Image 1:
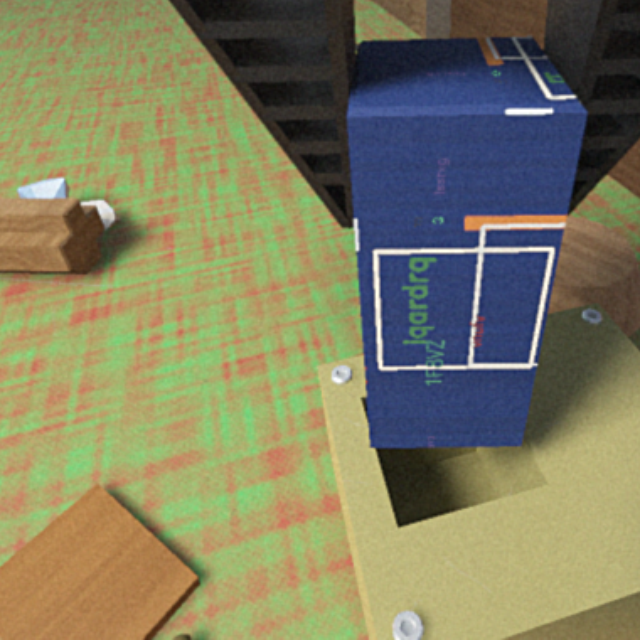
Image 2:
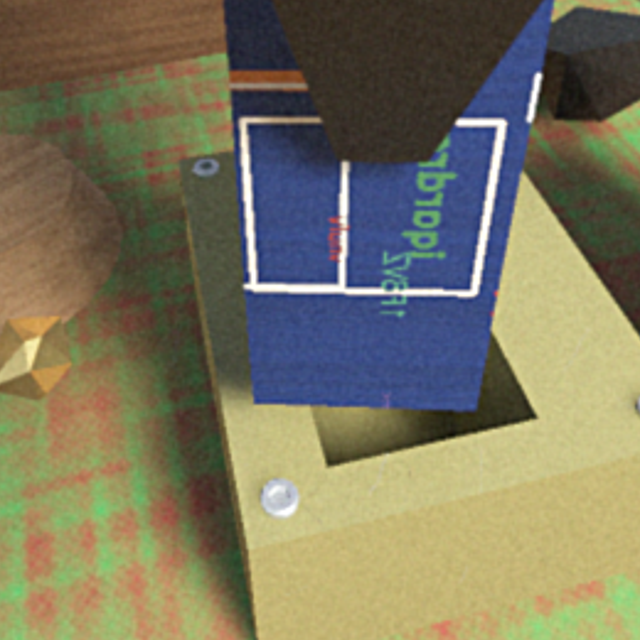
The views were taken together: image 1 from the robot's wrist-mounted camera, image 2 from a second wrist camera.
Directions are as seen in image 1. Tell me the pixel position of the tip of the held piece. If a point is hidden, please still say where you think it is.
[439, 388]

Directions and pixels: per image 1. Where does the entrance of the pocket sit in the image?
[447, 437]

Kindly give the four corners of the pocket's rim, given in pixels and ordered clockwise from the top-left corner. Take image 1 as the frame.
[360, 397], [485, 367], [548, 484], [397, 528]

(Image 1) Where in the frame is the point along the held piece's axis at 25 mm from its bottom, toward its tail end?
[443, 308]

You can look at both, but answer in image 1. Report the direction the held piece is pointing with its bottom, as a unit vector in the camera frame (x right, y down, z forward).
[0.02, 0.82, 0.58]

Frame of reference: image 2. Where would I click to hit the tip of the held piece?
[360, 322]

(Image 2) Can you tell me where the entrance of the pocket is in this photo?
[398, 351]

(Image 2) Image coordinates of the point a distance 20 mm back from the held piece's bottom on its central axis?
[364, 231]

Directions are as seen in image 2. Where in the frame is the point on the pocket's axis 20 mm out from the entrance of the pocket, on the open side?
[405, 268]

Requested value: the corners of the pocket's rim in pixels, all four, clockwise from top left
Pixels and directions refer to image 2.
[278, 293], [454, 259], [538, 419], [326, 468]

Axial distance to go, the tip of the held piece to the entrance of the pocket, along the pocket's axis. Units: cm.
0.90 cm

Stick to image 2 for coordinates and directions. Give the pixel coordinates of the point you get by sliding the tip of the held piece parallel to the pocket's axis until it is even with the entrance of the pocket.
[358, 357]

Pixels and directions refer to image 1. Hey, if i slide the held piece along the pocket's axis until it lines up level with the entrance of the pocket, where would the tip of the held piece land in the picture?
[438, 413]

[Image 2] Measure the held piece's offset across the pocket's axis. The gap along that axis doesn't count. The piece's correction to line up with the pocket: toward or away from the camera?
Away

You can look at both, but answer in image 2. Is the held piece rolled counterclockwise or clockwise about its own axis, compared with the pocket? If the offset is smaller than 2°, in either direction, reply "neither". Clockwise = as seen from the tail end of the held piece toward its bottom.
clockwise

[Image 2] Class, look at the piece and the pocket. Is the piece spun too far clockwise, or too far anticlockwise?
clockwise

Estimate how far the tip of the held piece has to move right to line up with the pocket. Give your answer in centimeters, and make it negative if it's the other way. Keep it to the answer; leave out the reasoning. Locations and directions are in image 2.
0.63

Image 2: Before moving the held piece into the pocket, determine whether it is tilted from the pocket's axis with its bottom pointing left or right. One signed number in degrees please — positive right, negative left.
0
